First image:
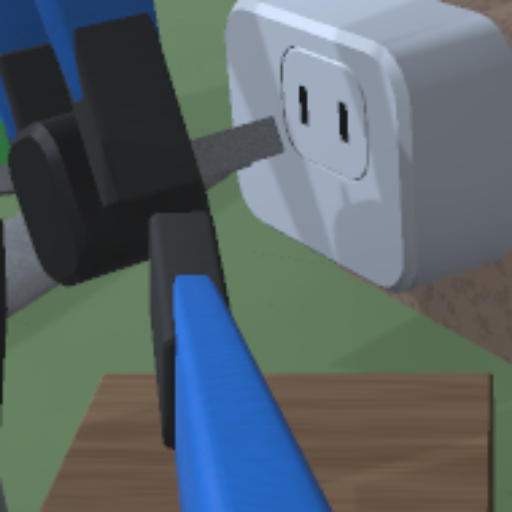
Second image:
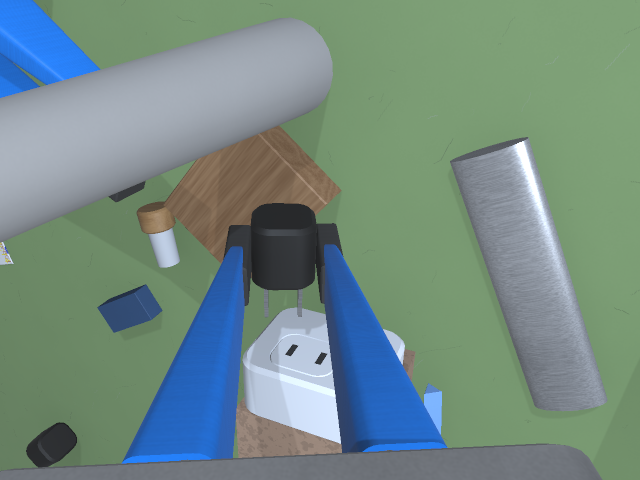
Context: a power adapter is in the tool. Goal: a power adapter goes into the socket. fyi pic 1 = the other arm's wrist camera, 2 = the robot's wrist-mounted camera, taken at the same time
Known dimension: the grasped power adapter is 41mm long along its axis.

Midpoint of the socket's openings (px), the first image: (323, 113)
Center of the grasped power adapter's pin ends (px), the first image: (261, 141)
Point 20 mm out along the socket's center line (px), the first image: (227, 141)
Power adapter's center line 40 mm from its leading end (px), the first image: (47, 207)
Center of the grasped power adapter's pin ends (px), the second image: (283, 313)
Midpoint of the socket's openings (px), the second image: (306, 354)
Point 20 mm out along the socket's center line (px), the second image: (306, 312)
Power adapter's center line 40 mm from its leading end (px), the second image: (283, 218)
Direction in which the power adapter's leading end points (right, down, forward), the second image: [-0.04, 0.90, 0.44]
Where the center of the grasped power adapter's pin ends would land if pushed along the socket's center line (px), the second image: (283, 351)
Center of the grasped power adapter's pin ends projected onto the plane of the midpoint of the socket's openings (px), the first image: (352, 115)
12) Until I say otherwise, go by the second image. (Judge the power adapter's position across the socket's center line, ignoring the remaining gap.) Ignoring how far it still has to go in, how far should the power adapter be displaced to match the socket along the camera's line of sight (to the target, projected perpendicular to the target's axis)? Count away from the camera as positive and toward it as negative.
-2.0 mm
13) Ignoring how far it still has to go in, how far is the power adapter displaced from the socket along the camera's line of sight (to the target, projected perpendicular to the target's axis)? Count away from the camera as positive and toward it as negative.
+2.0 mm
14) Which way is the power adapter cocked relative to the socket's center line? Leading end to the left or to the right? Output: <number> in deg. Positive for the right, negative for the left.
-1
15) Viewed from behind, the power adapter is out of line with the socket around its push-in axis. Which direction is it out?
Counterclockwise
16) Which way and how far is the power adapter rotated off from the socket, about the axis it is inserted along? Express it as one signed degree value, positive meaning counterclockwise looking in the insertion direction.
+26°
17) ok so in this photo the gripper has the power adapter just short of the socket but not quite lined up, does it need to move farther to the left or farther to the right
farther to the right
